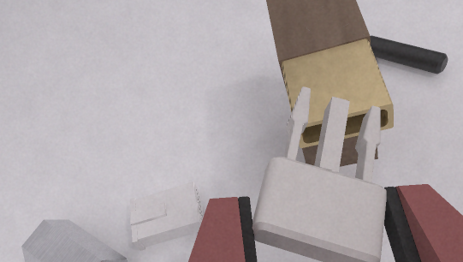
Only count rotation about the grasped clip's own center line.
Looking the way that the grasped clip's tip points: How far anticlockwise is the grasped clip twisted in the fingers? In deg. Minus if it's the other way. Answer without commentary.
-9.9
